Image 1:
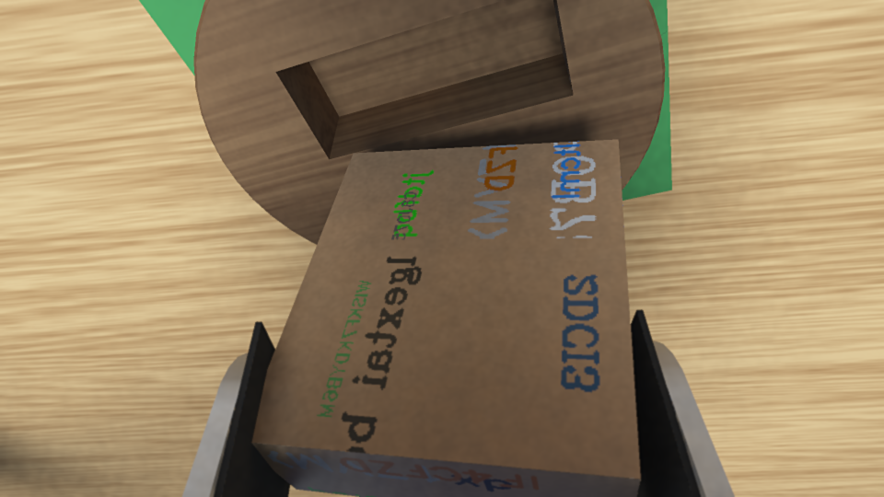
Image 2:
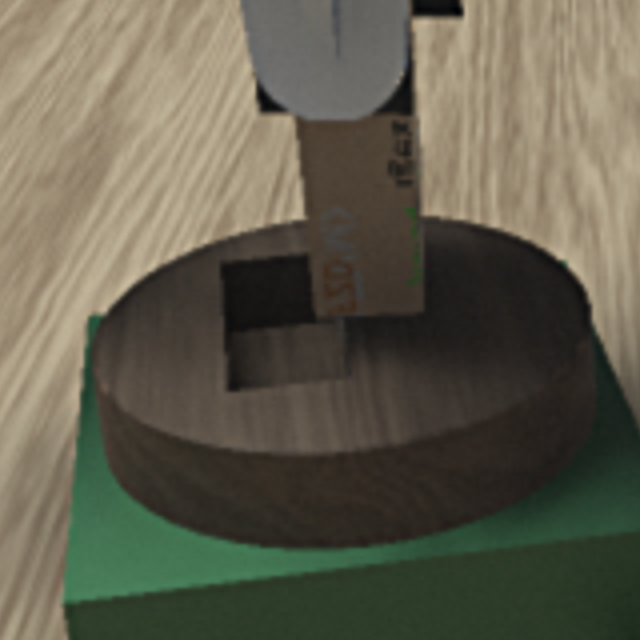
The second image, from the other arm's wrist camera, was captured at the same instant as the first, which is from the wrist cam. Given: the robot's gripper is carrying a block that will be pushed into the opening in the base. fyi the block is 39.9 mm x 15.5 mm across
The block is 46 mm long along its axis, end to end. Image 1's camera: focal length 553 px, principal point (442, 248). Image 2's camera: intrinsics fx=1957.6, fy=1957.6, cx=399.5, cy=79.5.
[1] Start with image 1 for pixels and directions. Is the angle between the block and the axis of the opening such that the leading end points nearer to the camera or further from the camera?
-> nearer
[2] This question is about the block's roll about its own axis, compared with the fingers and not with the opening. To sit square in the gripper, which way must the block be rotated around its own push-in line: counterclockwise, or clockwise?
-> It must be rotated clockwise, by 10 degrees.
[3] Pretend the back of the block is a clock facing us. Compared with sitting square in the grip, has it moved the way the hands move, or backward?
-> It has moved backward, 10°.
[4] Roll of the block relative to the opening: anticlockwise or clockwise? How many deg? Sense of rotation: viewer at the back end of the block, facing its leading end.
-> 7 degrees clockwise
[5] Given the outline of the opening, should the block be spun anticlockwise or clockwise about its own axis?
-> anticlockwise
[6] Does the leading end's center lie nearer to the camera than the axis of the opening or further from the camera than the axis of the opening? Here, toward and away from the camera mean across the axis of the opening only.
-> further
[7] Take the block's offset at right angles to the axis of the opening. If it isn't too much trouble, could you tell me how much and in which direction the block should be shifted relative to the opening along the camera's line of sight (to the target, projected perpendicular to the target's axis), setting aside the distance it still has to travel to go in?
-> 12.7 mm toward the camera
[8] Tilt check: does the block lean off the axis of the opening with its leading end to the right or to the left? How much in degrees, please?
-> 8 degrees right
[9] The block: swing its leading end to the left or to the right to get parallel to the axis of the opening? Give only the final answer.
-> left
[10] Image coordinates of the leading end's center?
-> (485, 184)
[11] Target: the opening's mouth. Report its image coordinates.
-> (426, 83)
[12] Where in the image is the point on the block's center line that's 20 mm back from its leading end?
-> (468, 285)
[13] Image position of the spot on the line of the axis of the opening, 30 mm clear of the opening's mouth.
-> (417, 224)
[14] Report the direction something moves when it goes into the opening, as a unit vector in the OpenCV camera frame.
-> [0.01, -0.75, 0.66]
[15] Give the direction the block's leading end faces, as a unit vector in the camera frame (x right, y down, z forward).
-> [0.16, -0.76, 0.63]
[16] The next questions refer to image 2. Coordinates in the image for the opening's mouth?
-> (282, 316)
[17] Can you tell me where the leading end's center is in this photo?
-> (372, 237)
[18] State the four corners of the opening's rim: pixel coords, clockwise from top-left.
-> (220, 262), (330, 250), (353, 377), (227, 392)
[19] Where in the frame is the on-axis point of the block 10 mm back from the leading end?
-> (367, 181)
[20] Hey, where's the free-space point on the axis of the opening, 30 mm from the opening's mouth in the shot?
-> (262, 131)
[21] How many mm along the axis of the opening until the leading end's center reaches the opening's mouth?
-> 9.0 mm
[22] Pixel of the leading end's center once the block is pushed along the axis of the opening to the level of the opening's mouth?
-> (376, 290)
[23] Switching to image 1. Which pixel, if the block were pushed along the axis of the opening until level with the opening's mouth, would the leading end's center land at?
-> (483, 149)
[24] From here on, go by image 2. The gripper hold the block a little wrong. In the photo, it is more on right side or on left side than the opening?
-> Right side
